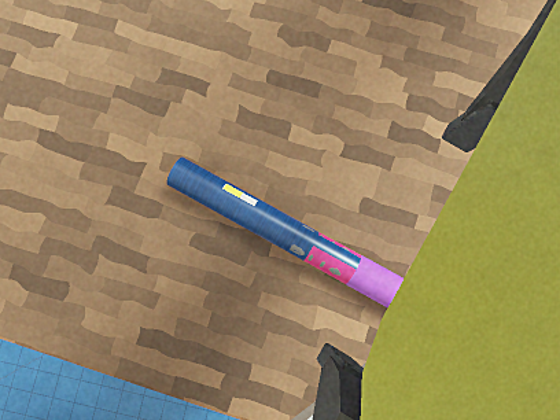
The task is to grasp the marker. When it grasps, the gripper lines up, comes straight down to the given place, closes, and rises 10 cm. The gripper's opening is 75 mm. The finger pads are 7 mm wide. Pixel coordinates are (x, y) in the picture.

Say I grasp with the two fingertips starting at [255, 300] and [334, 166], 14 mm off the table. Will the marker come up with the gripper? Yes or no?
No
